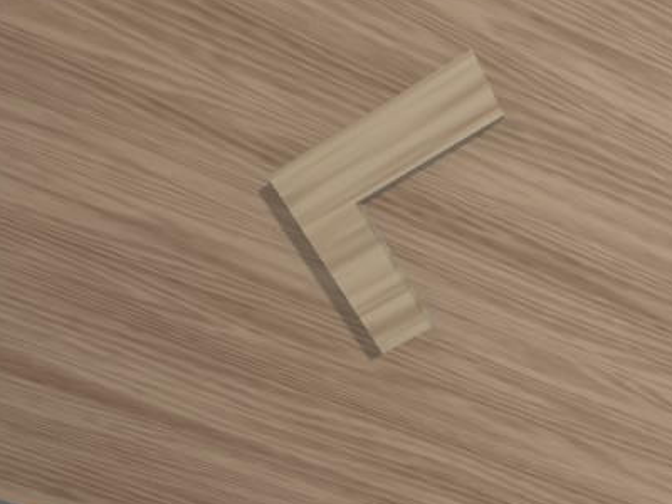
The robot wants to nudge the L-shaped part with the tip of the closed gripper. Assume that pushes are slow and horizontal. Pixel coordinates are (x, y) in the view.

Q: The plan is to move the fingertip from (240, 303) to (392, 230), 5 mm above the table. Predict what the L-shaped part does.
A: It slides, and turns counterclockwise by about 15° (seen from above).
